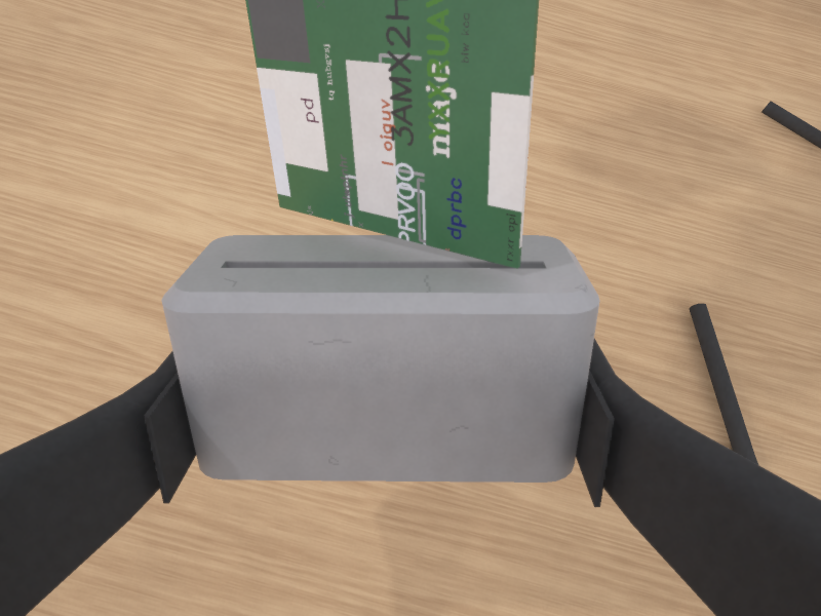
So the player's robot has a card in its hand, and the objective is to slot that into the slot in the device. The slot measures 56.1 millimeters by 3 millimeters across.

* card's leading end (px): (386, 234)
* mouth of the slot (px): (383, 264)
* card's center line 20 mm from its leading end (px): (379, 126)
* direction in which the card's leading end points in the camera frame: [0.03, 0.84, 0.53]
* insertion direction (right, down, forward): [0.01, 0.89, 0.46]
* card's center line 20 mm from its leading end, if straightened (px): (383, 123)
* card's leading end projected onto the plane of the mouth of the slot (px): (386, 244)
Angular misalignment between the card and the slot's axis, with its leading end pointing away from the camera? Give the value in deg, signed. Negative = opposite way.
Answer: 5
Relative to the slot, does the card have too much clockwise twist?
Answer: Yes.
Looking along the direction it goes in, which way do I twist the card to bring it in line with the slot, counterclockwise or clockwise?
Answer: Twist it 33° counterclockwise.
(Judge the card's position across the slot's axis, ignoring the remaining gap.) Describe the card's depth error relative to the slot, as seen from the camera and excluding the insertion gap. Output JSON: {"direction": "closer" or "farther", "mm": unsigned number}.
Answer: {"direction": "farther", "mm": 9.6}
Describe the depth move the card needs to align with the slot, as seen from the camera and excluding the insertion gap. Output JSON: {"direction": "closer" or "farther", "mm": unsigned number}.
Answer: {"direction": "closer", "mm": 9.6}
